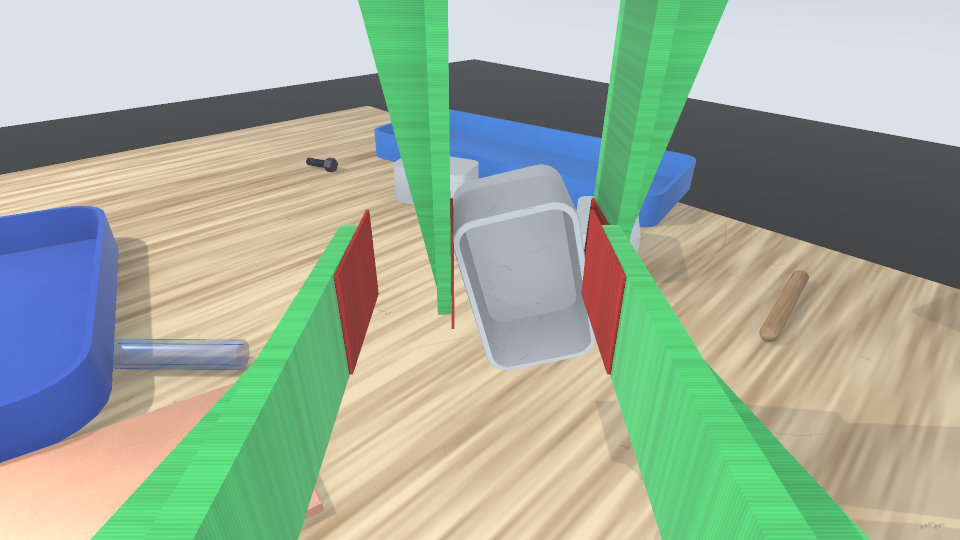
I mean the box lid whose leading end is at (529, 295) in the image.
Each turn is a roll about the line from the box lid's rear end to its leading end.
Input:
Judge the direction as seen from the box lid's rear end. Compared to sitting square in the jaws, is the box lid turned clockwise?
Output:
Yes
